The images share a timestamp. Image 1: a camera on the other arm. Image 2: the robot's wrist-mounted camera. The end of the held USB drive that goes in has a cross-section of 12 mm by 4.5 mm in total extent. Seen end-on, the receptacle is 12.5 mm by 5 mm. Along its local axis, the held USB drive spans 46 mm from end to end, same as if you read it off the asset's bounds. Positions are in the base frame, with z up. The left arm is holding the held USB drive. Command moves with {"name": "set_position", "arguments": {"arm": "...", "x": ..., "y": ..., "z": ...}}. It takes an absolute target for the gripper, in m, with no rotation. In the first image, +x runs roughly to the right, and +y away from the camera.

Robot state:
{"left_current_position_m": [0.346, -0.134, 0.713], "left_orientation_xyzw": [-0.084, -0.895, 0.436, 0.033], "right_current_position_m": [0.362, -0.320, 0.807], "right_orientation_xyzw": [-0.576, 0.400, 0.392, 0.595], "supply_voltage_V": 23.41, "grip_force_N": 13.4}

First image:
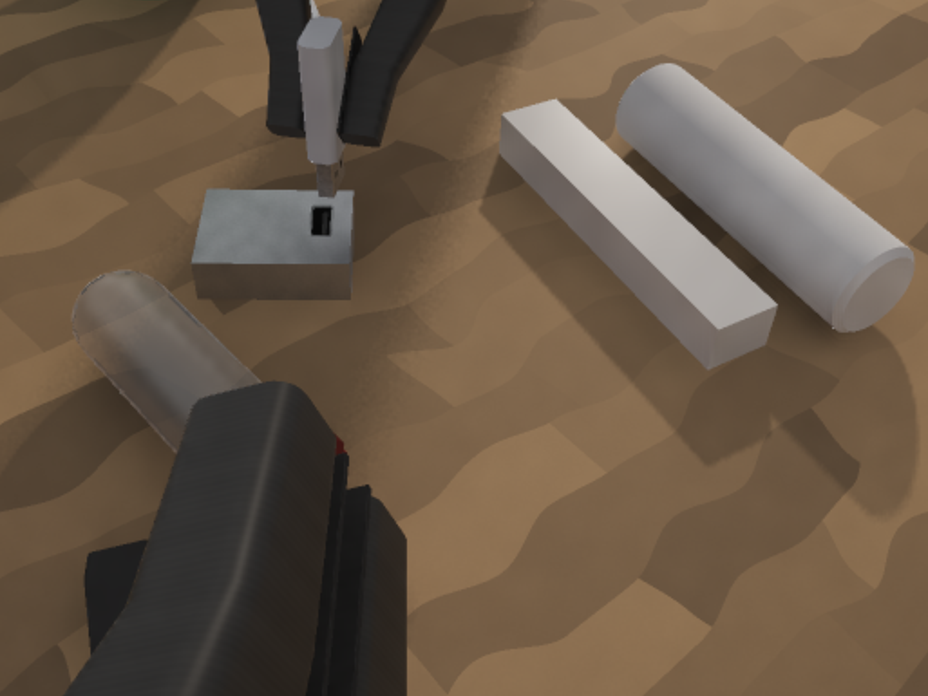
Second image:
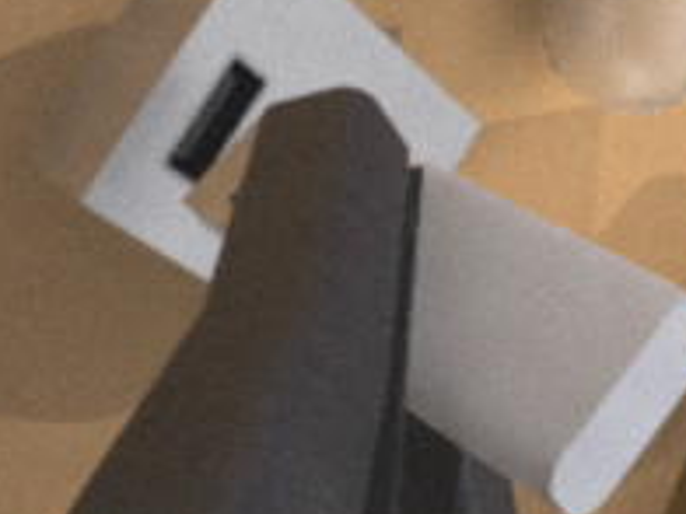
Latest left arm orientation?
[-0.084, -0.895, 0.436, 0.033]

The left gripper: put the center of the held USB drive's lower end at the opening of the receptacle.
{"name": "set_position", "arguments": {"arm": "left", "x": 0.343, "y": -0.137, "z": 0.703}}

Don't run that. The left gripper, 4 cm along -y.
{"name": "set_position", "arguments": {"arm": "left", "x": 0.346, "y": -0.174, "z": 0.713}}
